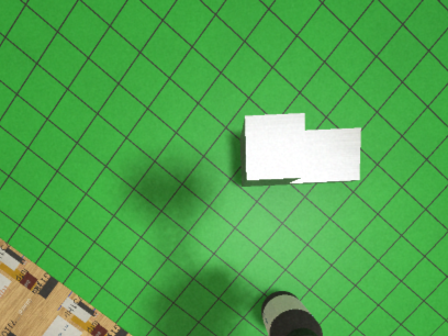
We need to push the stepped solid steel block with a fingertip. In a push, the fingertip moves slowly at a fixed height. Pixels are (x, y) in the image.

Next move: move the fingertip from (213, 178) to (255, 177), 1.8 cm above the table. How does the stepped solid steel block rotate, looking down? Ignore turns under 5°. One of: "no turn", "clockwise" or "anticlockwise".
anticlockwise
